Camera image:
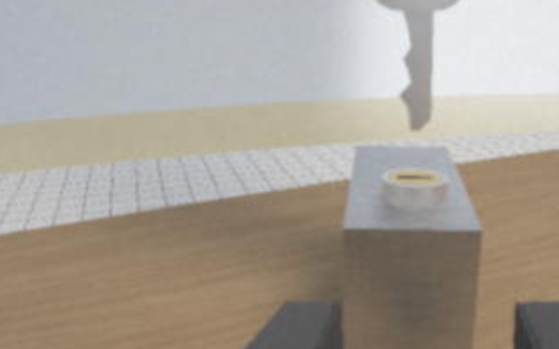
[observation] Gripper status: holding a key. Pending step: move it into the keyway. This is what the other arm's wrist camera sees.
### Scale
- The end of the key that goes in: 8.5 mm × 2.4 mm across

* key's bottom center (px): (414, 129)
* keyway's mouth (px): (414, 177)
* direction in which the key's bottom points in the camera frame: [-0.02, 0.94, 0.35]
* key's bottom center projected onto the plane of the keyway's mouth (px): (412, 173)
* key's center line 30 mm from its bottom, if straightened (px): (419, 12)
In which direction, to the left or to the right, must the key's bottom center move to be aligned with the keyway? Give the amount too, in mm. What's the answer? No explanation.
right, 0.6 mm
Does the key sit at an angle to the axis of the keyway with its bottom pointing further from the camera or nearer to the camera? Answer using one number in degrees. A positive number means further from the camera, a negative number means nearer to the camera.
3
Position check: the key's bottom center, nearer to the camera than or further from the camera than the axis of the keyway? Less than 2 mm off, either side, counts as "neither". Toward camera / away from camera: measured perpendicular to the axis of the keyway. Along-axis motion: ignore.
further
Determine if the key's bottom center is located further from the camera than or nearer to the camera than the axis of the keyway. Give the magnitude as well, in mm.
further, 4.0 mm
